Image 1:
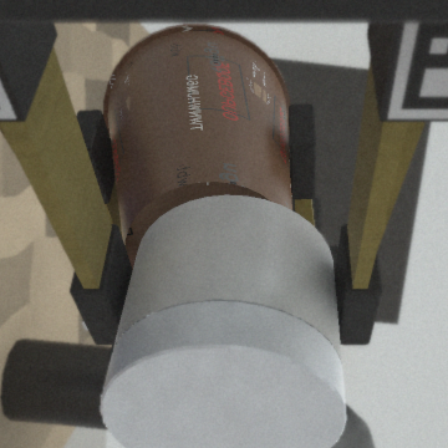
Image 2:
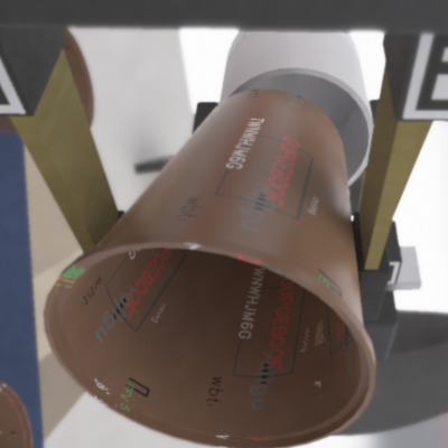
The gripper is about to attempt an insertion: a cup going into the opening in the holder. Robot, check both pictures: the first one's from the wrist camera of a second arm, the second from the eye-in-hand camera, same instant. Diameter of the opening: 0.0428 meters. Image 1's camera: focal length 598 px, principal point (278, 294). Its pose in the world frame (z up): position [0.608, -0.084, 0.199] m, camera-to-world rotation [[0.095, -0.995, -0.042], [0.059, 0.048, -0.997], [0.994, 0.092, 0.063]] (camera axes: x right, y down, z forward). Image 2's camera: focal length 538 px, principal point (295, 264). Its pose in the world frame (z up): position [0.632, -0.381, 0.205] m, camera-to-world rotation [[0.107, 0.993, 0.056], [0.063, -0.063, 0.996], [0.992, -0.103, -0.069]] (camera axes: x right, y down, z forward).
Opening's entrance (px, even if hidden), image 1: (235, 274)
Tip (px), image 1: (211, 254)
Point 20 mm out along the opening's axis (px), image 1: (240, 220)
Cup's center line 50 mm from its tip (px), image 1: (202, 152)
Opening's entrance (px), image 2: (294, 143)
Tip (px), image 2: (271, 158)
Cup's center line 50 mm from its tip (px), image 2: (233, 284)
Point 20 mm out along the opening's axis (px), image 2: (294, 187)
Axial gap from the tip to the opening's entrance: 7 mm
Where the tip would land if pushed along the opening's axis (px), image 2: (272, 144)
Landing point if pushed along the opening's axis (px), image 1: (208, 273)

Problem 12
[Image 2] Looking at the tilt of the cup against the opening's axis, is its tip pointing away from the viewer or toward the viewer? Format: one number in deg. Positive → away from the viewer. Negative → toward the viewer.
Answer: 3

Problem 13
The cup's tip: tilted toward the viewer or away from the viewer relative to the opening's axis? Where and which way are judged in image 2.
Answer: Away

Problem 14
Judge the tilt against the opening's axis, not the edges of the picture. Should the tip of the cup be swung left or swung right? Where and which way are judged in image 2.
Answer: It should be swung left.

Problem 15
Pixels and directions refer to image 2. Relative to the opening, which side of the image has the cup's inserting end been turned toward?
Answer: Right

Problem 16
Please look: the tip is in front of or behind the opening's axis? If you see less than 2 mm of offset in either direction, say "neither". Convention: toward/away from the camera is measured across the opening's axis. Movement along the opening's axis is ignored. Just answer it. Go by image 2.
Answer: neither

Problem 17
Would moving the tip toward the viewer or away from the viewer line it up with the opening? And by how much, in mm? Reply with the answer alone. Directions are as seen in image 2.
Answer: 0 mm
